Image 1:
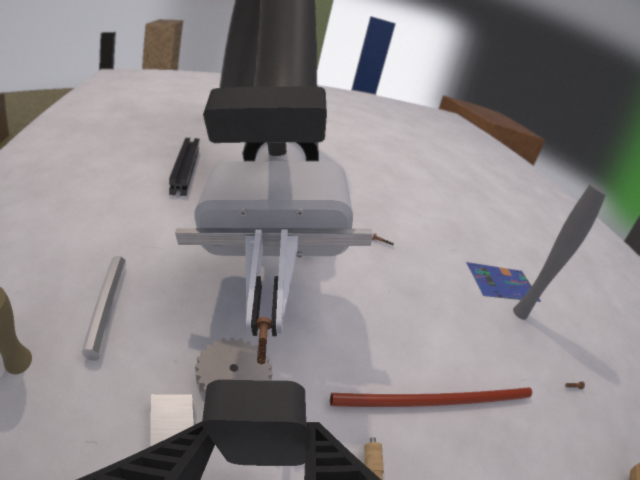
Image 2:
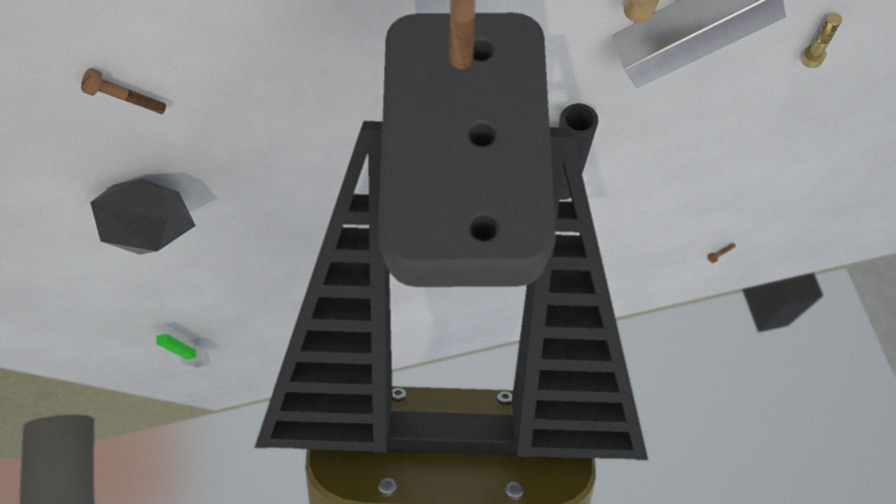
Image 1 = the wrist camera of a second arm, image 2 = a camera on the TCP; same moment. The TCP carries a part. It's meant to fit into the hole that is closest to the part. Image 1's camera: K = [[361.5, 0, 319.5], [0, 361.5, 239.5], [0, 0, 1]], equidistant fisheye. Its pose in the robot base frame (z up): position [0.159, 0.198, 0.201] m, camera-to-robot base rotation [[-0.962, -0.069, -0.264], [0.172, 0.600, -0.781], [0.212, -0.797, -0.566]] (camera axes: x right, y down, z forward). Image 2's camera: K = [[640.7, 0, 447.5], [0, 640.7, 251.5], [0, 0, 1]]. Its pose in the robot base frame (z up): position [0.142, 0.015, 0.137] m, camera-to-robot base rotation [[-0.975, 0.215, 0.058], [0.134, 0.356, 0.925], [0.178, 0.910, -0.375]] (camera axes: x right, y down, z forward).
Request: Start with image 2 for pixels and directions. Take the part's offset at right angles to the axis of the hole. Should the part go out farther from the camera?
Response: No
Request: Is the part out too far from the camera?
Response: Yes
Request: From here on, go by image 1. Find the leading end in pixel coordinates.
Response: (261, 362)
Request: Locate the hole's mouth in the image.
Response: (269, 410)
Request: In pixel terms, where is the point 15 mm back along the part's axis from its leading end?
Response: (263, 335)
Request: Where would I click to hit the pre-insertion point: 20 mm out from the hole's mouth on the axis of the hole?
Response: (270, 369)
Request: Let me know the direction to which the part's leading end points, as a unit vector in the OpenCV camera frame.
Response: [0.04, 0.64, -0.76]
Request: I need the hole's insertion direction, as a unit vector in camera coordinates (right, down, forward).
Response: [0.05, 0.64, -0.76]
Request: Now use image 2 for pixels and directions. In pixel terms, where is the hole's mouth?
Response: (482, 133)
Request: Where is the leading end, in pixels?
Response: (460, 59)
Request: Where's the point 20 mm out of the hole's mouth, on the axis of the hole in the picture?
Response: (486, 79)
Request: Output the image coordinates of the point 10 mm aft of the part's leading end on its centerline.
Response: (462, 21)
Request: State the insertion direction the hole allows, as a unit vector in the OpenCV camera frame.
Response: [0.02, 0.31, 0.95]
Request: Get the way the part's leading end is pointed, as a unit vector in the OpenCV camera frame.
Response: [0.00, 0.31, 0.95]
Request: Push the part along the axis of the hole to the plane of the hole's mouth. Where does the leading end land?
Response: (460, 128)
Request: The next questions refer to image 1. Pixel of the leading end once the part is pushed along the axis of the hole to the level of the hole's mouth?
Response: (258, 411)
